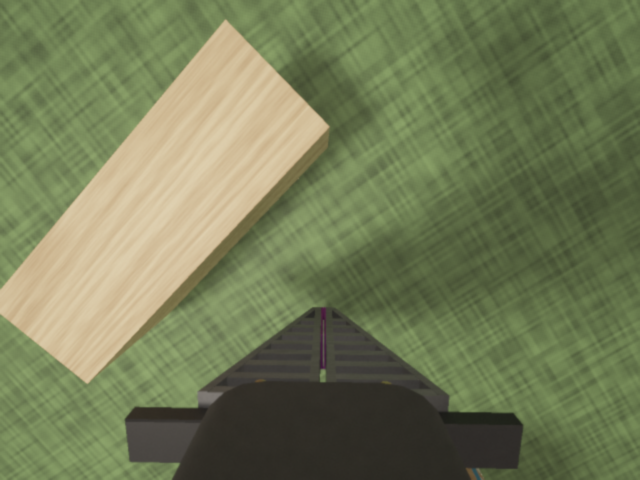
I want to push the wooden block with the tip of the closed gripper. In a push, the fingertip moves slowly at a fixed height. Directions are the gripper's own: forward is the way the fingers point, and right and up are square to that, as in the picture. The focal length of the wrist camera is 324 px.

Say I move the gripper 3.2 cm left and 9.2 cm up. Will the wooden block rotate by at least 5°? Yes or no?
Yes

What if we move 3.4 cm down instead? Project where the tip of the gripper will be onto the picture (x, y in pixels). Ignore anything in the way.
(322, 379)
